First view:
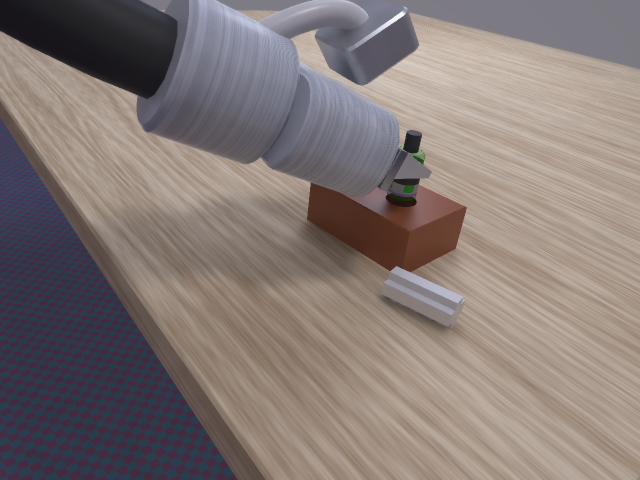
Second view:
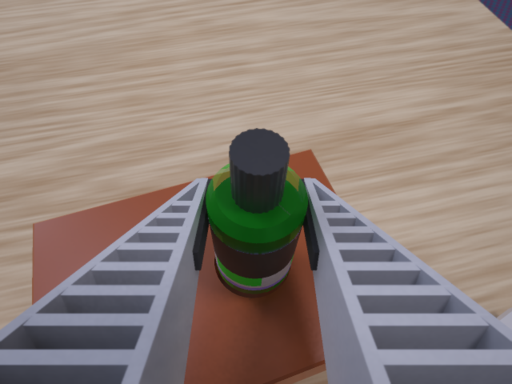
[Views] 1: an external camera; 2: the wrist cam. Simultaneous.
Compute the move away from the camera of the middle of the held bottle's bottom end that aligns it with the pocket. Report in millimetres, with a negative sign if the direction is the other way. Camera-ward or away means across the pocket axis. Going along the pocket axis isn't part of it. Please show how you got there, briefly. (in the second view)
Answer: The second view: leading end at (253, 259), pocket at (252, 259)
The first view: leading end at (400, 196), pocket at (401, 199)
Let g be the gap along the axis, d the offset away from the second view's camera, and s the offset to the right in the second view
s ≈ 0.2 mm
In the second view it looks 0.0 mm out along the axis: 0.38 g + 0.92 d = 0.0
In the first view it looks 2.0 mm out along the axis: 0.91 g + 0.25 d - 0.33 s = 2.0
Solving: g = 2.6 mm, d = -1.1 mm
Answer: 1.1

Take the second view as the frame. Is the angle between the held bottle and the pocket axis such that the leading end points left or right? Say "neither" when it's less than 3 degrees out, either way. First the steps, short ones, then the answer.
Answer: Leading end at (253, 259)
30 mm back along its center line: (256, 202)
If it were straight, that would be at (253, 202)
The difference has a component of 3.5 px right
At about 4.91 px/mm, that's 3.5 / 4.91 = 0.7 mm
Its tail end leans asin(0.7 / 30) = 1° that way, so its leading end points left
Answer: neither
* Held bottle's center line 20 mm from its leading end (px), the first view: (406, 170)
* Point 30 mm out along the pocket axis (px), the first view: (409, 159)
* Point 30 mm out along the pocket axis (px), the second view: (252, 204)
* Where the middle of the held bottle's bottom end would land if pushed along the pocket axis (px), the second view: (253, 263)
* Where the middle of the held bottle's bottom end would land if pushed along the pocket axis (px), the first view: (400, 200)

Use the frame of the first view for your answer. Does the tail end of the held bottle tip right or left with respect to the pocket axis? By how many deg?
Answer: 1 degree right

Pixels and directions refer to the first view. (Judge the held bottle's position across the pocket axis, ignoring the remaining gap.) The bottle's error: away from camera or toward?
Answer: Toward the camera.

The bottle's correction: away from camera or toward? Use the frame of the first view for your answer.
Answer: Away from the camera.
